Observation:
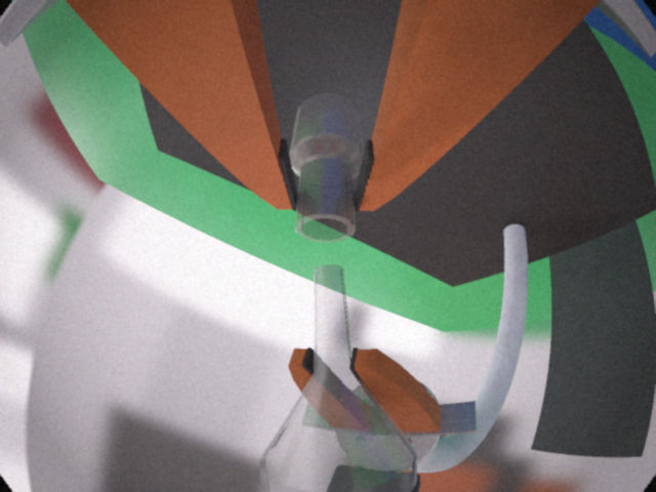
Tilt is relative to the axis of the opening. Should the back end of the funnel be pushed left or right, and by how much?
Left, 4°

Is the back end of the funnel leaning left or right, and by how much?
Right, 4°

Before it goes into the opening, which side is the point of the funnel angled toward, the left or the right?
It's angled toward the left.

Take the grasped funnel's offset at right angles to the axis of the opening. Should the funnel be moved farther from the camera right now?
No

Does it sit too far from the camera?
Yes.

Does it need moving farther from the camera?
No.

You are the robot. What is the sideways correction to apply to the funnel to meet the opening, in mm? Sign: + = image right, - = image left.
-1.8 mm
